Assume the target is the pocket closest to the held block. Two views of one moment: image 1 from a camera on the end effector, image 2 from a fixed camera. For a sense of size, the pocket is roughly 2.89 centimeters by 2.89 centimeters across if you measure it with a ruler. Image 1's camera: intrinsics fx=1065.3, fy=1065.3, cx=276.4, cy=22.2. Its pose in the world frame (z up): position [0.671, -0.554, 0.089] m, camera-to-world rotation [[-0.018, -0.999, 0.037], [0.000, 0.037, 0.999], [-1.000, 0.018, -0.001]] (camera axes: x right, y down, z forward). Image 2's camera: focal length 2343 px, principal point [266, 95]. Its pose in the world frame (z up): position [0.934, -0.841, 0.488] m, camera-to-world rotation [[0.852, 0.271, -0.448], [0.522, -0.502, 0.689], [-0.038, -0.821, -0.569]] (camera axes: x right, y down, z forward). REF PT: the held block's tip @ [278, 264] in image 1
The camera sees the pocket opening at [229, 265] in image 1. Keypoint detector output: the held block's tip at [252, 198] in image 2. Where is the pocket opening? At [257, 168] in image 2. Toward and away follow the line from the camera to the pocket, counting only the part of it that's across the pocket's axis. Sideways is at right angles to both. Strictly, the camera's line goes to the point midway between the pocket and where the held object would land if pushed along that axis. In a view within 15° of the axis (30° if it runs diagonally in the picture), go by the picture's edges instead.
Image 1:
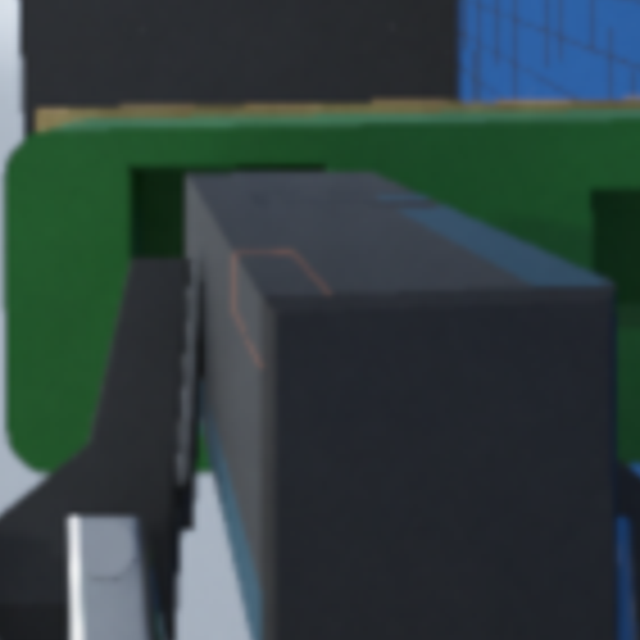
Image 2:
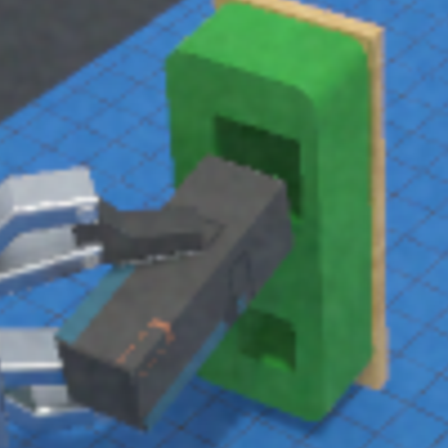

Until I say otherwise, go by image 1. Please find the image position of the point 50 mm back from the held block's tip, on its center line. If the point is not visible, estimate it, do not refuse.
[359, 368]

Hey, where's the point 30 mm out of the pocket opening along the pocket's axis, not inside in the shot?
[218, 314]

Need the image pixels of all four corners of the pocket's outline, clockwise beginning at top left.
[128, 166], [327, 162], [331, 364], [130, 368]

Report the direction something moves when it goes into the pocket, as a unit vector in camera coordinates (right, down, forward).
[0.00, 0.04, 1.00]

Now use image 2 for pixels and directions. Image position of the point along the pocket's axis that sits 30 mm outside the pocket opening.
[199, 226]

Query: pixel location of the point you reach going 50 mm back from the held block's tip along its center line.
[155, 317]

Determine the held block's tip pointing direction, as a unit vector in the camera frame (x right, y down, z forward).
[0.52, -0.62, 0.59]

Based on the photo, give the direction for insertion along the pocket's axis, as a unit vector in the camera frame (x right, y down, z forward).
[0.52, -0.50, 0.69]

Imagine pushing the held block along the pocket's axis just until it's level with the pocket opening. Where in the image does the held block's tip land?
[261, 189]

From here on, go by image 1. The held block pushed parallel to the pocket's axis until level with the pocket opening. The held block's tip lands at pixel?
[278, 258]

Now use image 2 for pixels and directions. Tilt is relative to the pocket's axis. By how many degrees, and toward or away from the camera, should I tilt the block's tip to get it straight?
7 degrees, away from the camera.

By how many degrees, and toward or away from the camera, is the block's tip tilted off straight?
7 degrees, toward the camera.

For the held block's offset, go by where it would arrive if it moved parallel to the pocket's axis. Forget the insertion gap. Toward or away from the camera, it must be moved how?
Toward the camera

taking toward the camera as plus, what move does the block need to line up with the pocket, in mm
+5 mm

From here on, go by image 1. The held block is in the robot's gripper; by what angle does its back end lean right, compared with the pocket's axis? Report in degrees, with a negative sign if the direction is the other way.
+9

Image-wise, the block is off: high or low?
High

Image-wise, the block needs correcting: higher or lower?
Lower
